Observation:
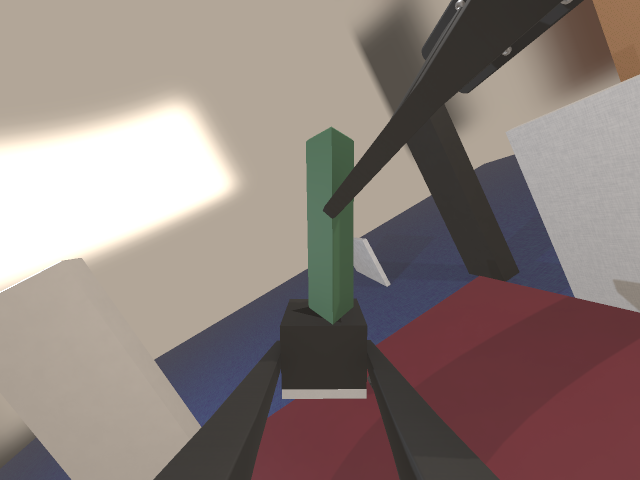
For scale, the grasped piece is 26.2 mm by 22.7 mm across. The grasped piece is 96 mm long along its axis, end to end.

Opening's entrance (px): (323, 310)
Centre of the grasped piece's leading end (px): (331, 314)
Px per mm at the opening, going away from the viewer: 0.7
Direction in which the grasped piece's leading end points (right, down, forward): [0.01, 0.99, 0.12]
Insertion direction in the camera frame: [0.01, 0.99, 0.12]
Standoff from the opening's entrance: 0 mm
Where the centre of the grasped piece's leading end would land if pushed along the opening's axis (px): (331, 314)

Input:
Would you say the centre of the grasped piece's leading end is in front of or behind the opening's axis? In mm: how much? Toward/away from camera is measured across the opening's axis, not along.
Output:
5 mm in front

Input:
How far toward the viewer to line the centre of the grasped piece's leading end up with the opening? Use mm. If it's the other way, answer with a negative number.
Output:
-5

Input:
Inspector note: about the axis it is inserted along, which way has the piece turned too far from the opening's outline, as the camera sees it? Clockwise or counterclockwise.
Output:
clockwise

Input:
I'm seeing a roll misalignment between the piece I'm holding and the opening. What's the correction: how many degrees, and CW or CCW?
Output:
30° CCW
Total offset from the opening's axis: 7 mm
